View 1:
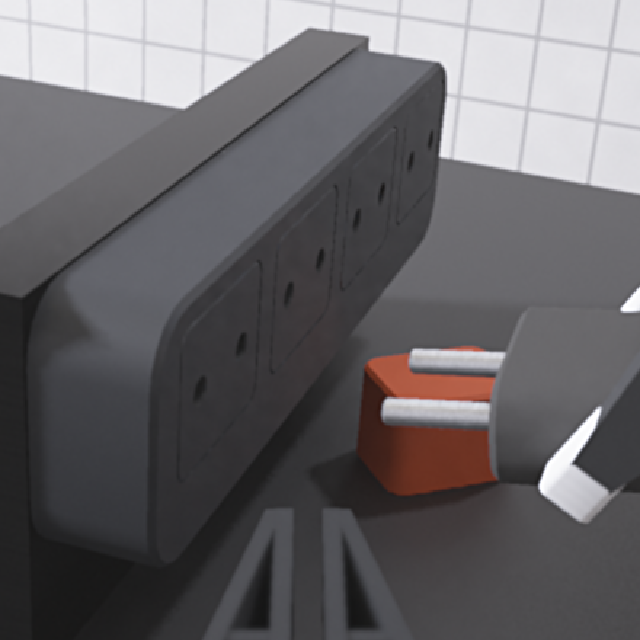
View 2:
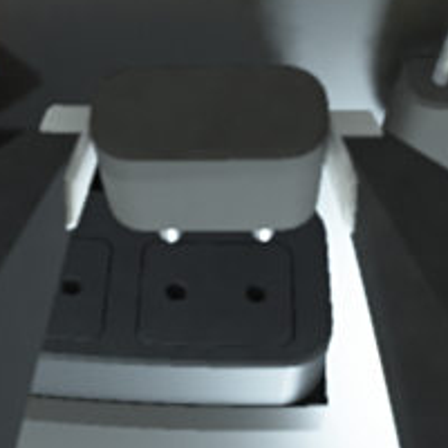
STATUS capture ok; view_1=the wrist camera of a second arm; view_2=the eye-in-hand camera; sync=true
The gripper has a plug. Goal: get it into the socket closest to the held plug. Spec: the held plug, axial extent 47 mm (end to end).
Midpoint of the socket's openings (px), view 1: [221, 368]
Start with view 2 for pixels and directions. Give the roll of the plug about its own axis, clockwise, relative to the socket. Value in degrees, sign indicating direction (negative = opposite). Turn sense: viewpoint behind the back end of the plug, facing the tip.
-0.6
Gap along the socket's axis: 32 mm
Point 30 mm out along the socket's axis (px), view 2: [219, 221]
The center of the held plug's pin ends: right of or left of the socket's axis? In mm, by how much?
0 mm
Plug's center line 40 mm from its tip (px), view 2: [210, 131]
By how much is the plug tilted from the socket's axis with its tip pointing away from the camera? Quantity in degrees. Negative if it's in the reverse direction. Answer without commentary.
9.1
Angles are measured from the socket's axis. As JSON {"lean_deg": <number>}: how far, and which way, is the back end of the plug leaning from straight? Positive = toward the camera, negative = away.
{"lean_deg": 9.1}
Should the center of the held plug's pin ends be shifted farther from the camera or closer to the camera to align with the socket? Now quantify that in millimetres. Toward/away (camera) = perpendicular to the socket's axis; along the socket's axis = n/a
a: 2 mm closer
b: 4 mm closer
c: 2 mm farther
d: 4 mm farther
d
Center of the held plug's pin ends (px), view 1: [398, 385]
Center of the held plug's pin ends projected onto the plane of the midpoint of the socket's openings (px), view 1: [223, 347]
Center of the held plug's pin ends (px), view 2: [216, 231]
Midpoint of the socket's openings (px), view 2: [216, 292]
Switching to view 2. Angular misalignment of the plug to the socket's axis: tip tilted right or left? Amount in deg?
Right, 2.4°
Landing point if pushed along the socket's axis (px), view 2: [214, 306]
